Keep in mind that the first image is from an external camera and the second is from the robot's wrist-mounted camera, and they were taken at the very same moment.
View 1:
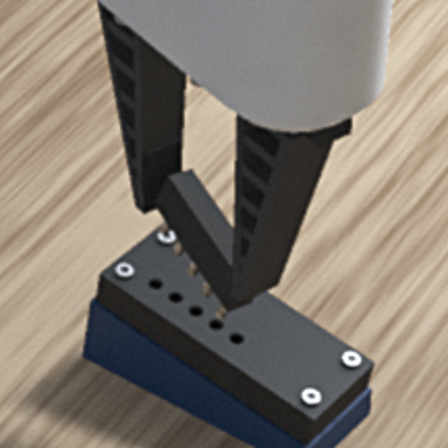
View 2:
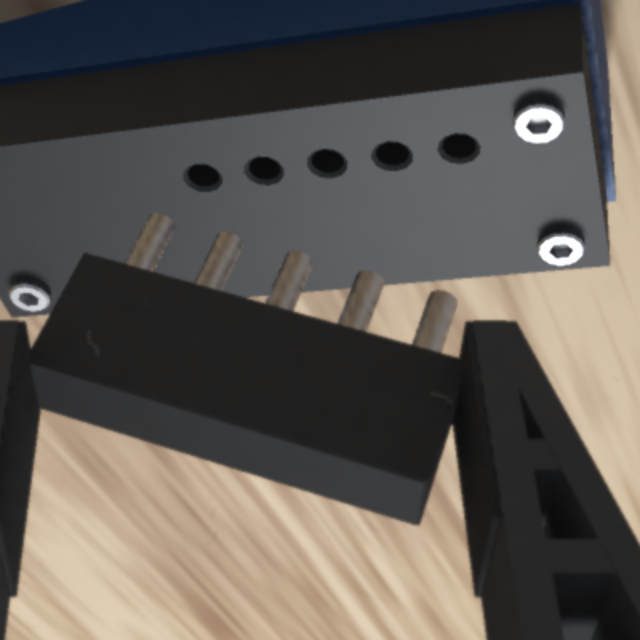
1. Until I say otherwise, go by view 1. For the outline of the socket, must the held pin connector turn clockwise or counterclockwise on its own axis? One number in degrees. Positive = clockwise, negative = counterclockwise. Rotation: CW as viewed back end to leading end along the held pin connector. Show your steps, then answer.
Across its leading end, its midline runs from [161, 227] to [223, 318]
Matched to the socket, that would run from [149, 233] to [234, 311]
So it's rolled about 16° clockwise
Answer: -16
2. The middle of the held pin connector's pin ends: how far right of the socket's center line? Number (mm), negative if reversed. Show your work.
Leading end at [192, 272], socket at [195, 310]
Gap along the axis ≈ 21.1 mm
Pushed straight in, it lands at [182, 320]
Its miss has a component of 11.0 px left
Scale that way ≈ 3.25 px/mm
Offset = 11.0 / 3.25 = 3.4 mm
Answer: -3.4
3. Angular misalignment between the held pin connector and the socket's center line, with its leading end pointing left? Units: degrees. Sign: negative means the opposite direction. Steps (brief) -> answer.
Leading end at [192, 272]
20 mm back along its center line: [212, 233]
If it were straight, that would be at [201, 224]
The difference has a component of 12.8 px right
At about 3.43 px/mm, that's 12.8 / 3.43 = 3.7 mm
Its back end leans asin(3.7 / 20) = 11° that way, so its leading end points left
Answer: 11
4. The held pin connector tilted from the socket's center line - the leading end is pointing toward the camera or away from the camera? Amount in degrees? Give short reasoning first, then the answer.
If it were straight, the held pin connector would be seen about 45° from end-on
It's seen about 39° from end-on
Its back end leans 45 - 39 = 6° toward the camera, so its leading end points away from the camera
Answer: away, 6°
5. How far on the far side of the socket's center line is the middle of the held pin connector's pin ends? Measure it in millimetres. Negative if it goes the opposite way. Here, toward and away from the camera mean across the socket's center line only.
-5.0
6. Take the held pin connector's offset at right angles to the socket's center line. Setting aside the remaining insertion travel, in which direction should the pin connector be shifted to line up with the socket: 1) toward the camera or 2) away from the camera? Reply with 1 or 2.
2
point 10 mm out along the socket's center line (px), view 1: [200, 288]
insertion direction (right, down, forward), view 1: [-0.13, 0.67, 0.73]
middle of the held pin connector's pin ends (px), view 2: [299, 260]
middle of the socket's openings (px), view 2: [327, 163]
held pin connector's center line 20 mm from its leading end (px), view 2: [235, 408]
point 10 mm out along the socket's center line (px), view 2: [319, 223]
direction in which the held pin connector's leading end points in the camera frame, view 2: [0.34, -0.75, 0.57]
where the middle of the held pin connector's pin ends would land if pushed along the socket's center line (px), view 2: [318, 127]
